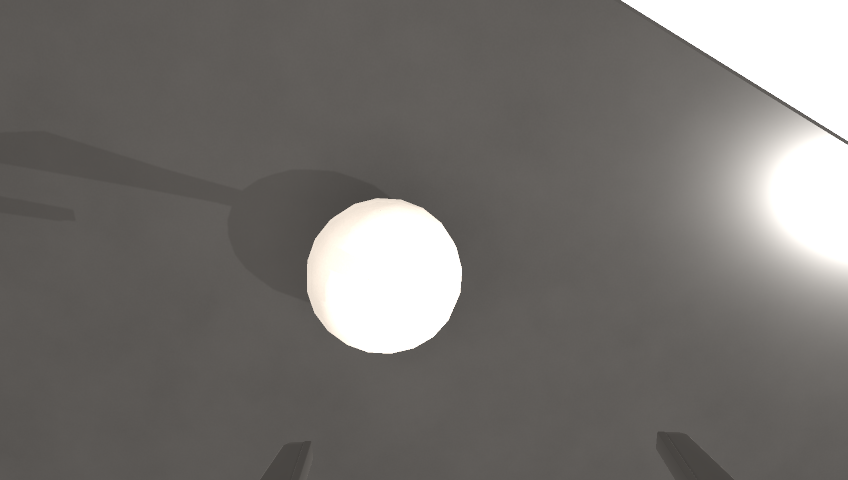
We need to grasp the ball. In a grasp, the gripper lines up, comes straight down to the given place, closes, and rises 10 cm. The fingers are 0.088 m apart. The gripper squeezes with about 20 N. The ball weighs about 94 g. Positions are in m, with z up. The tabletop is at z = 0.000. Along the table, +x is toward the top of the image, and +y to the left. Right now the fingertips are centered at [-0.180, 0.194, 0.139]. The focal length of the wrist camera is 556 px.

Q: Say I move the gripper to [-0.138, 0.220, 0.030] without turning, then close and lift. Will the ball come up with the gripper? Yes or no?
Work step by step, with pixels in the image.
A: Open fingertips: [297, 200] and [504, 193]
Their height above the table: 0.030 m
Way in: clear.
The fingers overlap it by 0.015 m from their tips.
They only catch its edge, so the first finger pushes it aside.
Answer: No
